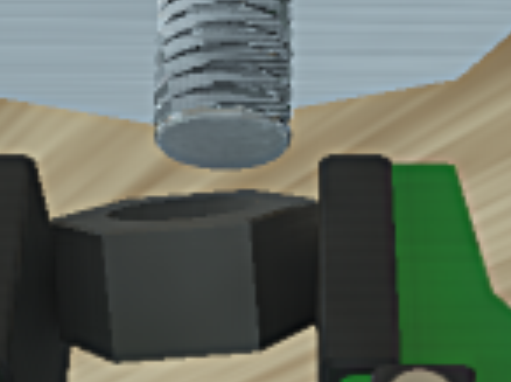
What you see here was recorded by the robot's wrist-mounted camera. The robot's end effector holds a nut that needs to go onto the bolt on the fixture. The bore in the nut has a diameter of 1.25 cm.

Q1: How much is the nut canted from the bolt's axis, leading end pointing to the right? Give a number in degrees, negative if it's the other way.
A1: -6

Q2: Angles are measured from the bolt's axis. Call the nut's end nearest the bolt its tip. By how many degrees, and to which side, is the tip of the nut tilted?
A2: 6° to the left

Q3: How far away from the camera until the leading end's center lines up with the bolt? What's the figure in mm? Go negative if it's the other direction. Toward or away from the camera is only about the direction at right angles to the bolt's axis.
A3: 1.6

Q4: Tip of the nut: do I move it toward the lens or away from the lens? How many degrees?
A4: Away from the lens, 29°

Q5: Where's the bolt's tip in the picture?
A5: [222, 144]

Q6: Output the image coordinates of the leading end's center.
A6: [182, 208]

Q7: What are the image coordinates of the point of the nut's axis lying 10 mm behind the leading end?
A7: [193, 327]

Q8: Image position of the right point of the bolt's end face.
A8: [290, 146]

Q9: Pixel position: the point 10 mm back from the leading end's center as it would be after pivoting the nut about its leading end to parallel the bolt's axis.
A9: [178, 325]

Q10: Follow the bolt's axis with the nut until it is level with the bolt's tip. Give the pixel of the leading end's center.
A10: [184, 135]

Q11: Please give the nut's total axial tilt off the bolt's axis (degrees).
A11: 30 degrees
